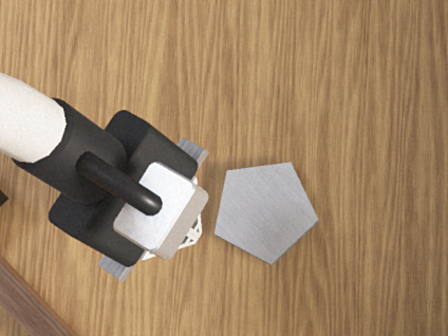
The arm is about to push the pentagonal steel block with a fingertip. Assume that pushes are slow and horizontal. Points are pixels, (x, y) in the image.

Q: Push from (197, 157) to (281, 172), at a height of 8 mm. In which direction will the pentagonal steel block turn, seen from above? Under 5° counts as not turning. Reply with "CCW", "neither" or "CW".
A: CW
